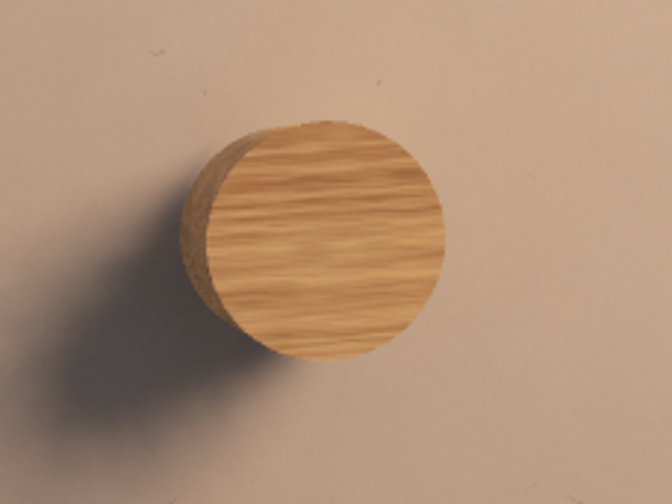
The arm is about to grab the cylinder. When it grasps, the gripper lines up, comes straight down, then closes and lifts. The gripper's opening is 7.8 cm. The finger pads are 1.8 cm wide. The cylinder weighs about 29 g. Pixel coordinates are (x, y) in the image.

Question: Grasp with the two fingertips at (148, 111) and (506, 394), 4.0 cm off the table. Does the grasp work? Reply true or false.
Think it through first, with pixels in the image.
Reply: Way in: clear.
Between the pads: nothing. They close 0.3 cm short of it.
Answer: false
